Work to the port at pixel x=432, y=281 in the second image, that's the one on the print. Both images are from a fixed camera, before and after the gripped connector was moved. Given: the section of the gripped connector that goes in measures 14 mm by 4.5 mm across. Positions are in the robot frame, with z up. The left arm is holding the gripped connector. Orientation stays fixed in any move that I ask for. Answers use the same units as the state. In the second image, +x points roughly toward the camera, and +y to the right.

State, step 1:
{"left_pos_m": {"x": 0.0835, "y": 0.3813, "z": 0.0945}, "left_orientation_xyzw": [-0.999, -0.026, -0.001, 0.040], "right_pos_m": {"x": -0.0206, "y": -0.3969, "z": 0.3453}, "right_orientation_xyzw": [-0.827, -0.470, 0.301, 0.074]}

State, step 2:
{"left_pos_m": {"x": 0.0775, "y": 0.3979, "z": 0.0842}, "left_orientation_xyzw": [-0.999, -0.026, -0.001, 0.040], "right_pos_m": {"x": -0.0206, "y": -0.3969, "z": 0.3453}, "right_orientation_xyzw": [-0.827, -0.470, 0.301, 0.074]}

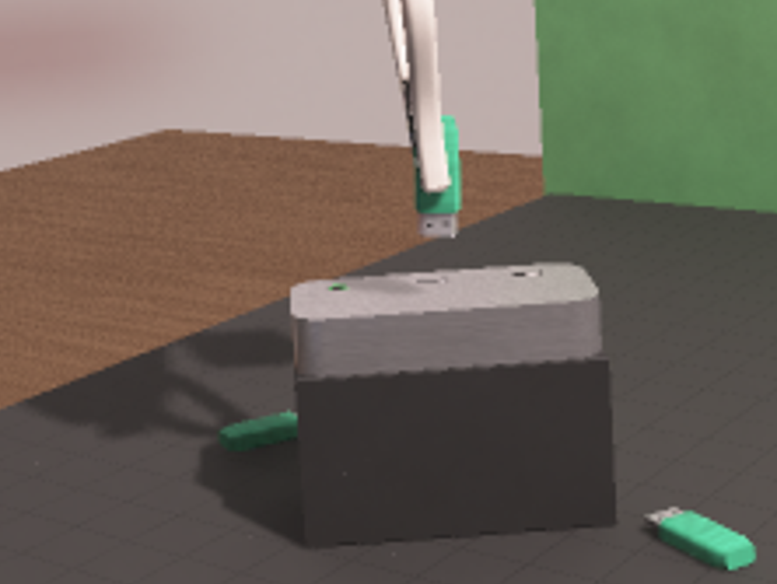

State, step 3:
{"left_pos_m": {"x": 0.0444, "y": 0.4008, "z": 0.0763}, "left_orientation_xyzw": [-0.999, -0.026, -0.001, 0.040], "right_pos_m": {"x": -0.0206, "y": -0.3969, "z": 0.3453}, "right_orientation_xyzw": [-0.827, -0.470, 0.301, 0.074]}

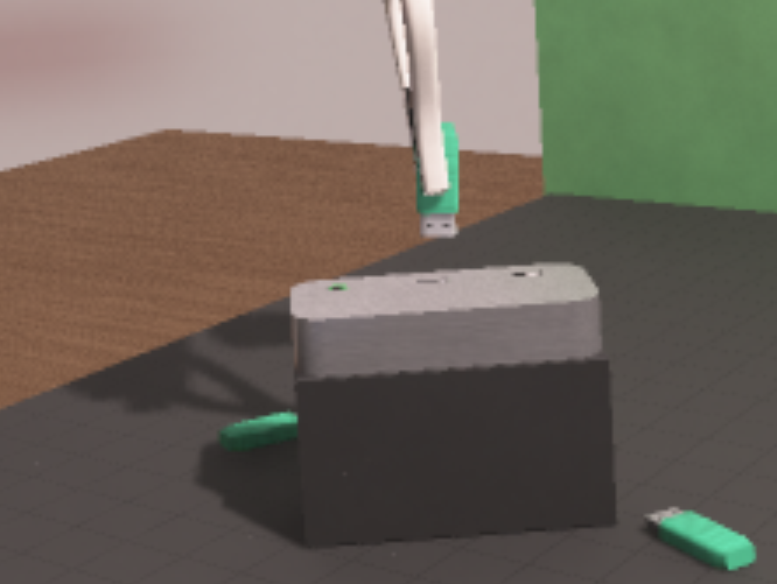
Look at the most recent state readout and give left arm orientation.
[-0.999, -0.026, -0.001, 0.040]

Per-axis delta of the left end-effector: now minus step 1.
{"x": -0.0391, "y": 0.0195, "z": -0.0182}
